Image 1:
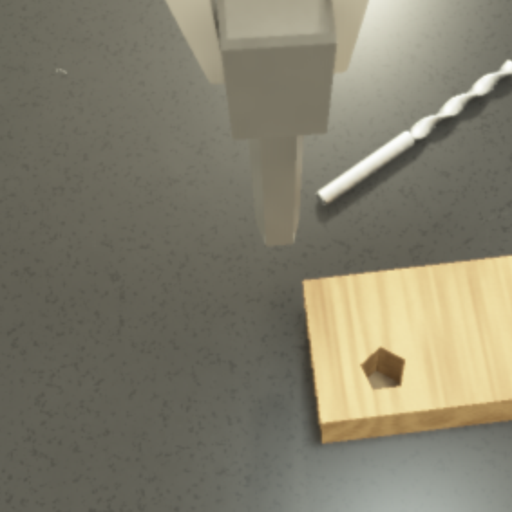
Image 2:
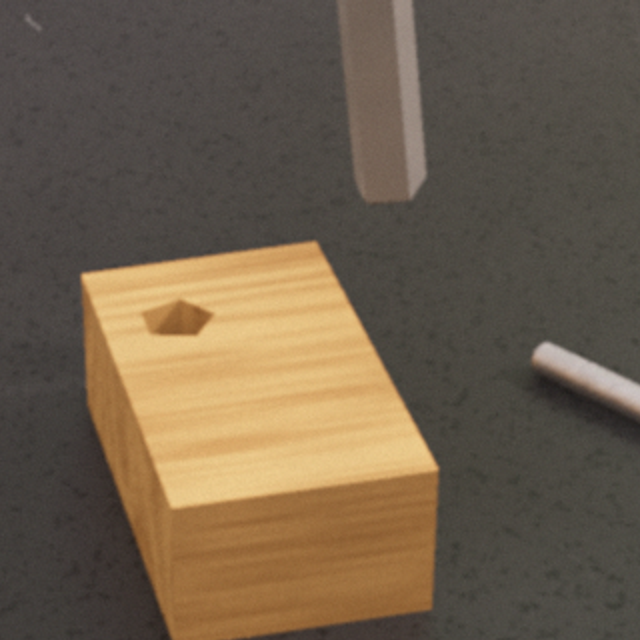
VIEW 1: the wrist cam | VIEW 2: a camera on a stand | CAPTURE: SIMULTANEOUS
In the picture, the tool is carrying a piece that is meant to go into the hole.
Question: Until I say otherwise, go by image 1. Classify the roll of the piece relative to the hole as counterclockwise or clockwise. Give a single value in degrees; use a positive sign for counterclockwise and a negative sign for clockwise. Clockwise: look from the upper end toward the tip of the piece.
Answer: -2
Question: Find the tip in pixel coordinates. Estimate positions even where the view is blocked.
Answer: (278, 228)
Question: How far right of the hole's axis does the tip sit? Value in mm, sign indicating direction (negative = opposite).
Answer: -25.2
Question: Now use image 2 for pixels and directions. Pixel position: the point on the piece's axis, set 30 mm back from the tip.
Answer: (374, 11)
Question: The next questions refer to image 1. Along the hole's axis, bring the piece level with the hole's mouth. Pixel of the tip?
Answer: (279, 237)
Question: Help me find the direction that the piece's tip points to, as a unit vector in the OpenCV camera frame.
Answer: [-0.03, 0.26, 0.96]
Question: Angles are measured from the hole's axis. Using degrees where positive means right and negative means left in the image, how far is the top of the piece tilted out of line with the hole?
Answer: 3°
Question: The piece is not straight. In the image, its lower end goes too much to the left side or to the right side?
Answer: left
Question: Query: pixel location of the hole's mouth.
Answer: (383, 369)
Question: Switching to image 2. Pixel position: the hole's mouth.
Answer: (176, 319)
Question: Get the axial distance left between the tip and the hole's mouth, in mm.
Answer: 4.6 mm
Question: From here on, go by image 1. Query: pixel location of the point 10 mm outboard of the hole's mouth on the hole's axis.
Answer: (386, 356)
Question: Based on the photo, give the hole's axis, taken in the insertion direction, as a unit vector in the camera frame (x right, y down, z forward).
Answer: [0.02, 0.37, 0.93]
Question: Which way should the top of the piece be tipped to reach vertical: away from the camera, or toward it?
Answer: away
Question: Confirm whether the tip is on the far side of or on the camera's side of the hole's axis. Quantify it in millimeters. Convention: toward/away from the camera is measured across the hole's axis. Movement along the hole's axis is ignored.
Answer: Far side, 34.4 mm
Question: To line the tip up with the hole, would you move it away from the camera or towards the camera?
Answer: Towards
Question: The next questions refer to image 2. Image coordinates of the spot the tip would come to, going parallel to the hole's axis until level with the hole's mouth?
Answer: (389, 216)
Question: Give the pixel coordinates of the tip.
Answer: (390, 189)
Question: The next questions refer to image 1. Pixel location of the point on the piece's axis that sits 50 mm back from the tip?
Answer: (276, 135)
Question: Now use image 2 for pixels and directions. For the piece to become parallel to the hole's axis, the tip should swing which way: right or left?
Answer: Left
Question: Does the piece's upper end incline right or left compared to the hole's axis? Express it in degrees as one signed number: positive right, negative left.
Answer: -6
